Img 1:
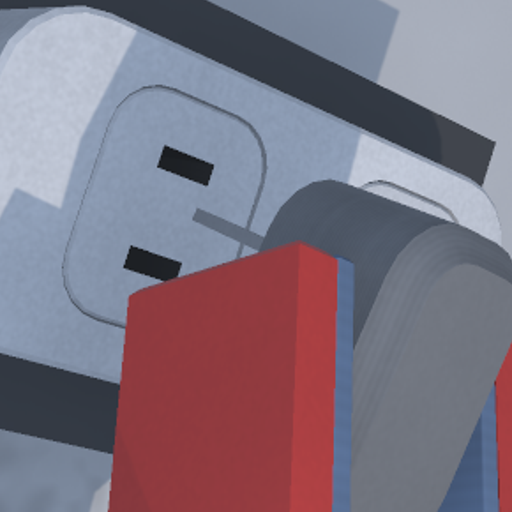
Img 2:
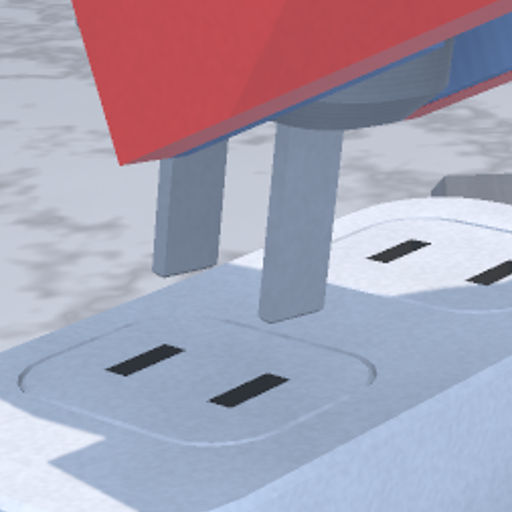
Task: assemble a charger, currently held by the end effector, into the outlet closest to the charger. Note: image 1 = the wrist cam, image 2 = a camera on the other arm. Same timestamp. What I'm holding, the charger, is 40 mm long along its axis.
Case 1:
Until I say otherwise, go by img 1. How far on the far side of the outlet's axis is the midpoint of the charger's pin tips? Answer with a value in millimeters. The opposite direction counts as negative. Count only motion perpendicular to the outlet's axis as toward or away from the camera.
-0.5

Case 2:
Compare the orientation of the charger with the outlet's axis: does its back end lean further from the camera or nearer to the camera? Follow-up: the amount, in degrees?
6° further

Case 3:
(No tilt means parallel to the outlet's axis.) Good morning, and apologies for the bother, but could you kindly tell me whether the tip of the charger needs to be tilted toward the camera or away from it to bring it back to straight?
Away

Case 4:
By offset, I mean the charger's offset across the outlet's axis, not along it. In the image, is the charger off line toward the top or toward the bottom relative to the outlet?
Toward the bottom

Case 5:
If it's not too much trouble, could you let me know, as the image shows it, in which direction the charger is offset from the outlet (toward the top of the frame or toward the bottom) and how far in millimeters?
Toward the bottom of the frame, 5.8 mm

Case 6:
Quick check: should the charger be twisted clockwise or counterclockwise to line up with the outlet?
counterclockwise

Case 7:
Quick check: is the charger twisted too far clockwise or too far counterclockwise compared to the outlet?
clockwise

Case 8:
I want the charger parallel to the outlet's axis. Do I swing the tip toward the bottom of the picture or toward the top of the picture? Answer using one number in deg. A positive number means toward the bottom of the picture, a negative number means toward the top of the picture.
7

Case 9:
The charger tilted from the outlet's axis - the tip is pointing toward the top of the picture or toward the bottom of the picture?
up
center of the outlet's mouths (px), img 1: (169, 215)
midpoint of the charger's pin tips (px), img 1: (190, 272)
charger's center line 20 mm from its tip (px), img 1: (297, 328)
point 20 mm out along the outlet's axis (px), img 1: (261, 237)
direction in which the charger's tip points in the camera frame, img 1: [-0.60, -0.24, 0.76]
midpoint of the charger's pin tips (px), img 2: (236, 293)
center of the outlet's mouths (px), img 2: (196, 374)
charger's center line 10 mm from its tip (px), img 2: (247, 178)
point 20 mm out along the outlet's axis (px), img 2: (177, 153)
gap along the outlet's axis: 8.7 mm
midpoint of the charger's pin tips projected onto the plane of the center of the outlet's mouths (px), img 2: (243, 389)
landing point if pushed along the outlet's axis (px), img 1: (153, 260)
